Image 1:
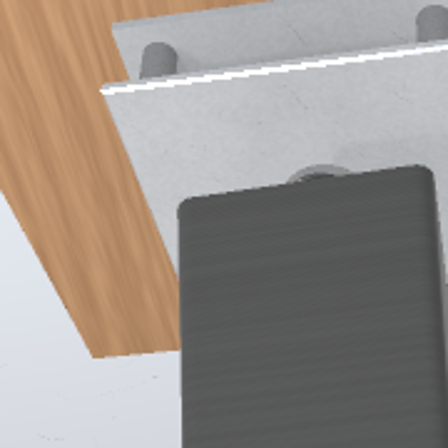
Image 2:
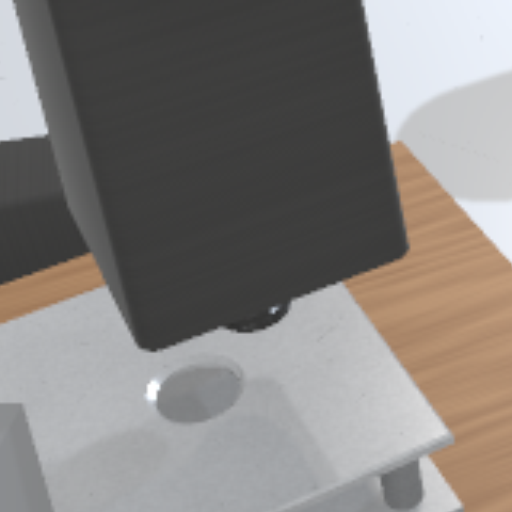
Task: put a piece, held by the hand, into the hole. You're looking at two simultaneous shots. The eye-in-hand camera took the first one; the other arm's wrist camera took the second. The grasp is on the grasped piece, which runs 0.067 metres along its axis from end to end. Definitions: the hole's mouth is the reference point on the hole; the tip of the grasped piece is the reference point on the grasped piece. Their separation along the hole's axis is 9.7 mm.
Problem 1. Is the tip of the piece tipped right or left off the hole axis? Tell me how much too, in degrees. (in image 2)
left, 1°
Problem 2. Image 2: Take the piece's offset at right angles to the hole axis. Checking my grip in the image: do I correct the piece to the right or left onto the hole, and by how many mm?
Left, 9.2 mm
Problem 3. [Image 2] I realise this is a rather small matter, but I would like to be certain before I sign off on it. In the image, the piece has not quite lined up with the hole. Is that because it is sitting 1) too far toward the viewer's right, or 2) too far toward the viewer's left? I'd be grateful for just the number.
1
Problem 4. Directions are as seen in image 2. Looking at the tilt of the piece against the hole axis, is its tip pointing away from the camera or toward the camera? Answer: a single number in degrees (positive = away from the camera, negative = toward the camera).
2
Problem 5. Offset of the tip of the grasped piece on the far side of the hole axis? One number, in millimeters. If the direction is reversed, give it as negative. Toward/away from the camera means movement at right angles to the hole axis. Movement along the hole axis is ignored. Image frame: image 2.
0.7
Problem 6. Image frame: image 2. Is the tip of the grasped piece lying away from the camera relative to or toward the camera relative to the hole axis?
away
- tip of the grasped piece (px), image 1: (319, 197)
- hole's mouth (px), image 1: (324, 195)
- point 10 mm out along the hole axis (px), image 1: (324, 245)
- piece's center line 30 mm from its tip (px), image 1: (327, 373)
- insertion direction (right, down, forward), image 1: [0.00, -0.82, 0.57]
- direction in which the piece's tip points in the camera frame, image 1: [-0.04, -0.81, 0.59]
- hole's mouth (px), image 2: (195, 388)
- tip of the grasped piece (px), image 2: (251, 306)
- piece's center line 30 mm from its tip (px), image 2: (203, 97)
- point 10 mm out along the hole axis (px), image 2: (177, 328)
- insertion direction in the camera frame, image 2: [0.10, 0.74, 0.66]
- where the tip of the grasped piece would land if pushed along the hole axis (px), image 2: (266, 364)
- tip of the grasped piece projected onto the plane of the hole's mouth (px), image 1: (319, 148)
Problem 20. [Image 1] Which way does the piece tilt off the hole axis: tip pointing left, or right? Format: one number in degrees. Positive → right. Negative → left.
-2
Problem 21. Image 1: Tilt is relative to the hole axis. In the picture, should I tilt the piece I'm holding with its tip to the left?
No
